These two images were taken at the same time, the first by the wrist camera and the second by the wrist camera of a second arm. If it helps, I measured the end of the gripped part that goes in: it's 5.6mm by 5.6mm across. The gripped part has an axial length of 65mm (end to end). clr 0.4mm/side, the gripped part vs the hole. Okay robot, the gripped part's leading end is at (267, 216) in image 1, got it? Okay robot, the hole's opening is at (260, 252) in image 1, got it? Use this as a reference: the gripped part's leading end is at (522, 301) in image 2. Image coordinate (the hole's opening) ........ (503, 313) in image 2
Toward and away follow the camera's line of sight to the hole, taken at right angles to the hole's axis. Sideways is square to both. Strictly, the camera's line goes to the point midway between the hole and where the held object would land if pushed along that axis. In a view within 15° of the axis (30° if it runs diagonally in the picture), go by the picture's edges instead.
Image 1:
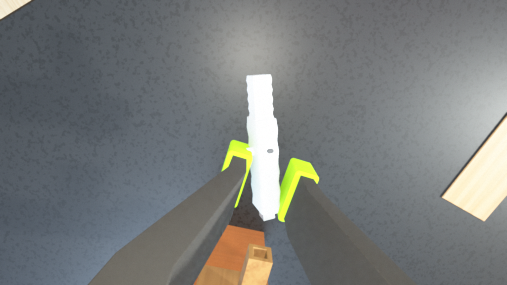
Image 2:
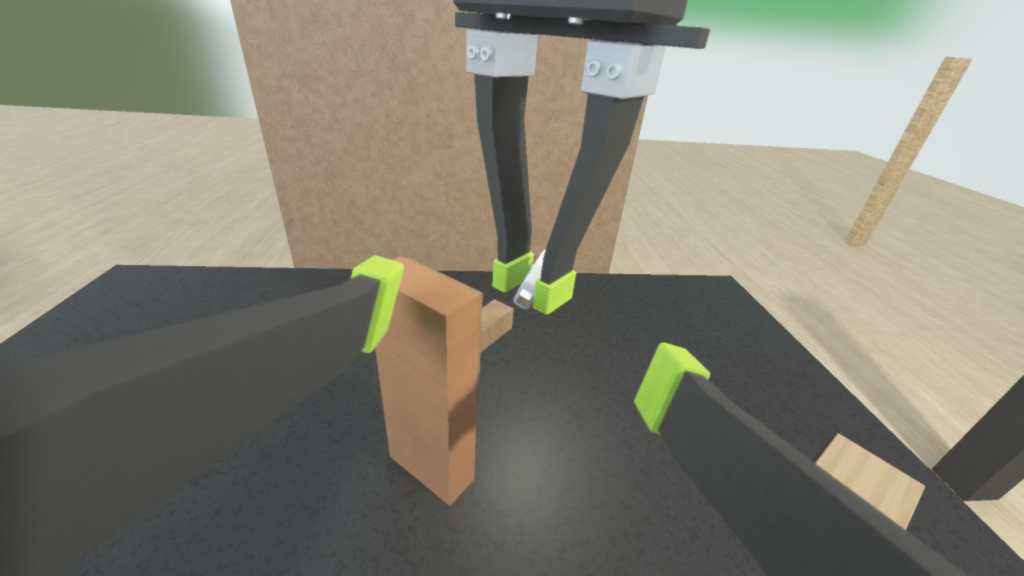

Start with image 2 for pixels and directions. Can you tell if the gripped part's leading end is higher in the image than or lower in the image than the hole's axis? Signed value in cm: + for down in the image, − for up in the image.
0.05
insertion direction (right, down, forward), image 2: [-0.59, 0.39, -0.70]
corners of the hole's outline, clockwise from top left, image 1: (253, 247), (266, 249), (267, 258), (254, 255)
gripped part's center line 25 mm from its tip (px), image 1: (264, 166)
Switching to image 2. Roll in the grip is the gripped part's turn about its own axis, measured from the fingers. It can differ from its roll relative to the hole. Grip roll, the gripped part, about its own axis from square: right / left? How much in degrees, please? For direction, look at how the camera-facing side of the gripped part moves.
20° right
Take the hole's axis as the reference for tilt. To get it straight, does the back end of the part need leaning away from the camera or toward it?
Toward the camera
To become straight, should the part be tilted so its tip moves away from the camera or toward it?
It should be tilted so its tip moves away from the camera.
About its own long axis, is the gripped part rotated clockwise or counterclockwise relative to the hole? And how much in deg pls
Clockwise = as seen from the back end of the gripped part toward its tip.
20° counterclockwise
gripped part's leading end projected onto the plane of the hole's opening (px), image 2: (501, 316)
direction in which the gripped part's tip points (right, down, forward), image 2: [-0.32, 0.49, -0.81]
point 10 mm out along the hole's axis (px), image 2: (515, 304)
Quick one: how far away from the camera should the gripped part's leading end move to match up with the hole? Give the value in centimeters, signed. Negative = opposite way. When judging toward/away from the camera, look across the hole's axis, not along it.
-0.26
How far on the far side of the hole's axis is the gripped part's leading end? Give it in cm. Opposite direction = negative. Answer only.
0.26
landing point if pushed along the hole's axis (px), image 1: (257, 249)
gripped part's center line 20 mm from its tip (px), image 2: (533, 282)
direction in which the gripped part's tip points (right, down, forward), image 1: [0.06, 0.96, 0.27]
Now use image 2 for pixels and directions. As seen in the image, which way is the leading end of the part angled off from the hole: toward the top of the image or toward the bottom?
bottom
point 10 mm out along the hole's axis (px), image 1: (265, 234)
